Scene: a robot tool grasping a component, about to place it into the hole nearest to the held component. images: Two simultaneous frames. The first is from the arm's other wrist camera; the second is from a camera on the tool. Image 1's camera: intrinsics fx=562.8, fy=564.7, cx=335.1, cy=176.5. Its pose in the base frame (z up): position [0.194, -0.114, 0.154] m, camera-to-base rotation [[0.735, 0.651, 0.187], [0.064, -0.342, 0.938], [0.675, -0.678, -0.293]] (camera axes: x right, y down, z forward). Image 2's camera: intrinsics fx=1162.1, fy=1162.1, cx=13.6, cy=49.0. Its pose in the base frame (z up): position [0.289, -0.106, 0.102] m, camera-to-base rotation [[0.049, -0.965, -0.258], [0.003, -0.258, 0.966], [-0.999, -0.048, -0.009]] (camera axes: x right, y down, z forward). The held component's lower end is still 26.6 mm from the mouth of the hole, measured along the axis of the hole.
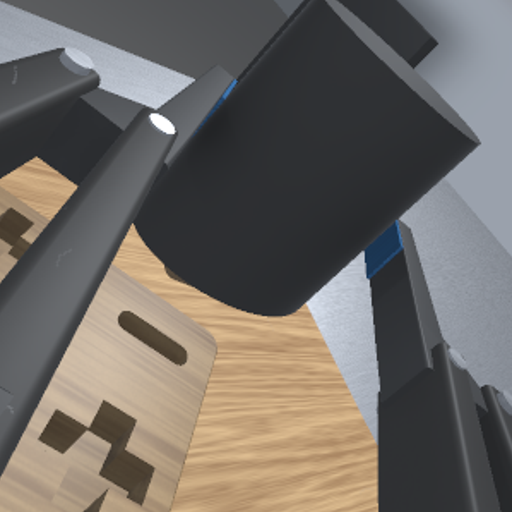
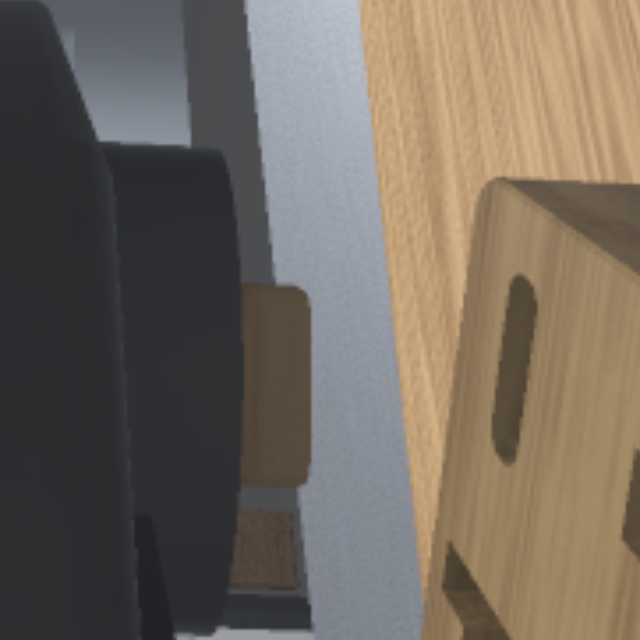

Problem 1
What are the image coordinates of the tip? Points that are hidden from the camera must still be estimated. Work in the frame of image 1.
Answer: (199, 280)

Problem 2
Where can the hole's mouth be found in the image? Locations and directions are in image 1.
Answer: (153, 338)

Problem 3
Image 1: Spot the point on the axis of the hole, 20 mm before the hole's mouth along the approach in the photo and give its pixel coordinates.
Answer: (194, 296)

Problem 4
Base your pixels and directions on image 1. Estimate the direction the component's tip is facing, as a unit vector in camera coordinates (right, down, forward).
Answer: [-0.68, 0.67, 0.30]

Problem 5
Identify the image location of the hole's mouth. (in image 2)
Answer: (513, 370)

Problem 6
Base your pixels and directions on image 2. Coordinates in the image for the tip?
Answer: (302, 385)

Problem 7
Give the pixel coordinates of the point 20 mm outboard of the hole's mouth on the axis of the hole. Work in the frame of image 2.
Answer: (353, 362)

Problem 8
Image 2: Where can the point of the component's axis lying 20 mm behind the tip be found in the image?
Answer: (141, 376)

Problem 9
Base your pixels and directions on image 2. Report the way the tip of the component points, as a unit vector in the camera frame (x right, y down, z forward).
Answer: [1.00, 0.06, 0.02]

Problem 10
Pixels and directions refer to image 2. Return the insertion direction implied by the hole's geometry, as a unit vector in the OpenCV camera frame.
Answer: [1.00, 0.05, 0.01]

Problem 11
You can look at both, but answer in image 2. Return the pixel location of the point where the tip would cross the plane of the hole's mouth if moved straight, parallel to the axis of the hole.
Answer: (516, 394)

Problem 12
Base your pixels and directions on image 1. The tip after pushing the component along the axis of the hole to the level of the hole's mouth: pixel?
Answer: (145, 337)

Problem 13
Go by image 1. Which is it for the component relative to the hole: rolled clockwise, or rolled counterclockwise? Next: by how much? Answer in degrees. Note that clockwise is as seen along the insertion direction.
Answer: Counterclockwise, 21°

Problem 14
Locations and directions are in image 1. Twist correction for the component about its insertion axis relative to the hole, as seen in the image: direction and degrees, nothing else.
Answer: clockwise 21°

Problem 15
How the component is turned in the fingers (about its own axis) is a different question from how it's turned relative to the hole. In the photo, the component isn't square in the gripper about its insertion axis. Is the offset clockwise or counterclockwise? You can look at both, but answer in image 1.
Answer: Counterclockwise

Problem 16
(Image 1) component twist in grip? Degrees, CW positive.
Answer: -21°

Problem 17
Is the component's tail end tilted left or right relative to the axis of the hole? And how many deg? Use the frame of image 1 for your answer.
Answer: Right, 1°

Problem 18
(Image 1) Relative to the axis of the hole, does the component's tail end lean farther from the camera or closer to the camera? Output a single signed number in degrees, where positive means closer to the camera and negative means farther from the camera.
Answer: 0

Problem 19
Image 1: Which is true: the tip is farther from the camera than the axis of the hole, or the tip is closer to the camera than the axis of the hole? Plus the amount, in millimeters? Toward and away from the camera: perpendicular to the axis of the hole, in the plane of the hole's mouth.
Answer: Closer, 2.3 mm

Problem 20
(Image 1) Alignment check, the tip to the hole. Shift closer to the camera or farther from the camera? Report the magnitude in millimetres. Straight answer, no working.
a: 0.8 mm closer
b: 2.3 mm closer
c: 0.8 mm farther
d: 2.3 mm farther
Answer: d
